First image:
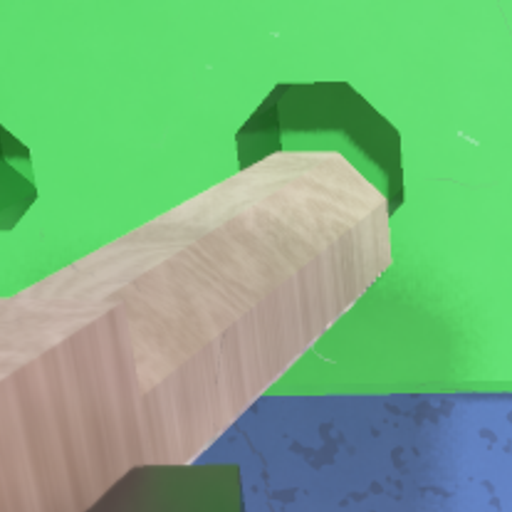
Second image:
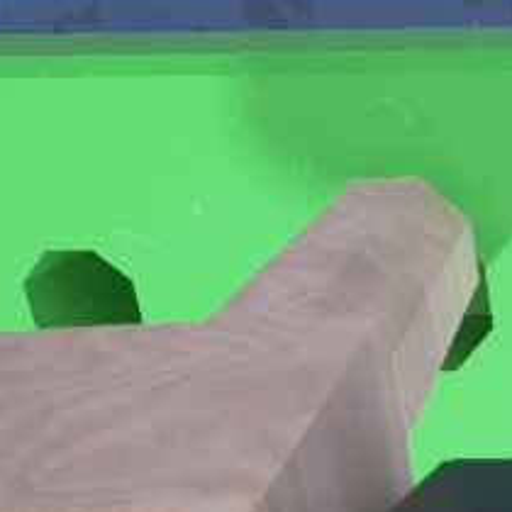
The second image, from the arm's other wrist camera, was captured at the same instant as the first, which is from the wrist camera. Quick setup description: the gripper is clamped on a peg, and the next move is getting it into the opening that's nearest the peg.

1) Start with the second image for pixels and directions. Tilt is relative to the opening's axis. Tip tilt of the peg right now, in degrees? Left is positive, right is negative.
+8°
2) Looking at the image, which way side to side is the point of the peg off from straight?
Left
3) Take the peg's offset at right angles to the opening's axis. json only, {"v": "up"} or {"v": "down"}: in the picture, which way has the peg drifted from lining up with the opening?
{"v": "up"}
